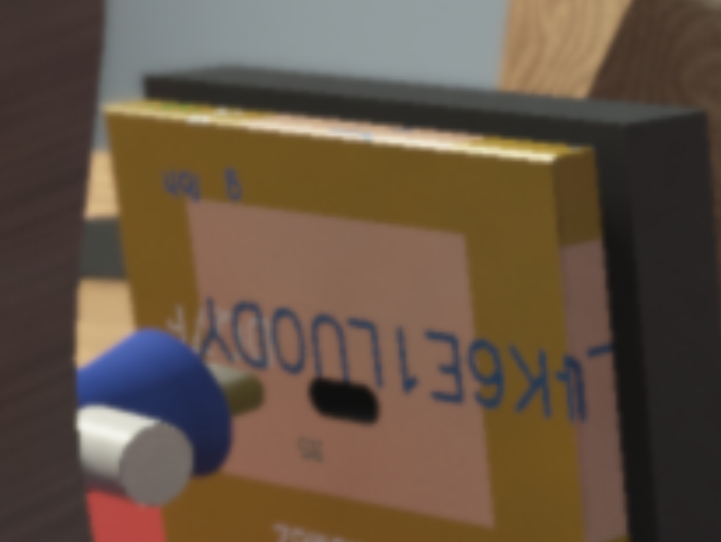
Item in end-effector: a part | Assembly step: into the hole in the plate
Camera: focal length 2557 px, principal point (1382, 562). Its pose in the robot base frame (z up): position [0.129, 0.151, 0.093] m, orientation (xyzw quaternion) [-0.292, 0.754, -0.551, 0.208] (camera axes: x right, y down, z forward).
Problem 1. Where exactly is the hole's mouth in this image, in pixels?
(343, 400)

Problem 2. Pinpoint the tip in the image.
(231, 384)

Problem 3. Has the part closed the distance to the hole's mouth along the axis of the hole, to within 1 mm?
No

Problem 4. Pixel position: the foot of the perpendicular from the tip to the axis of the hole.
(273, 418)

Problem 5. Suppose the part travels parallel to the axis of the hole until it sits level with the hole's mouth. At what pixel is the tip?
(302, 367)

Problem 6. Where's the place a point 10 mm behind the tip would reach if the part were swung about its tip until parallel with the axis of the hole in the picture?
(134, 408)

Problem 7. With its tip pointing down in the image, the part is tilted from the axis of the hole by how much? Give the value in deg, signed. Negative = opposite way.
-4.1

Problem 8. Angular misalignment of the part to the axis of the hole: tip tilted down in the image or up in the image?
Up

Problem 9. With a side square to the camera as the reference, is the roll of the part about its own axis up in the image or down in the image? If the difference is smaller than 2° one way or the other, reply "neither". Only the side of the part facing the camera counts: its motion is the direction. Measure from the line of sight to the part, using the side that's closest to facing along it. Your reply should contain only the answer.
Down

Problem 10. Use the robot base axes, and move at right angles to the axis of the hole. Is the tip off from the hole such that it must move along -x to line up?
Yes

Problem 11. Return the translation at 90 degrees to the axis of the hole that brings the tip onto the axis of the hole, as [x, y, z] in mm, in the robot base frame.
[-5.0, -1.2, -2.6]

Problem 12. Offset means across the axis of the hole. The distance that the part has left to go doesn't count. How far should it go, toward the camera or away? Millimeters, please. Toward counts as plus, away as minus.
+4.3 mm

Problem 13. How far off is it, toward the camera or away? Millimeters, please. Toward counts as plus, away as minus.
-4.3 mm

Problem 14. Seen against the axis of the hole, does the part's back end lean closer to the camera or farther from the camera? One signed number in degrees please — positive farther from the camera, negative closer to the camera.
0.6

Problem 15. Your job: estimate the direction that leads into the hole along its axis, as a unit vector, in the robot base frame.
[0.23, -0.97, 0.00]
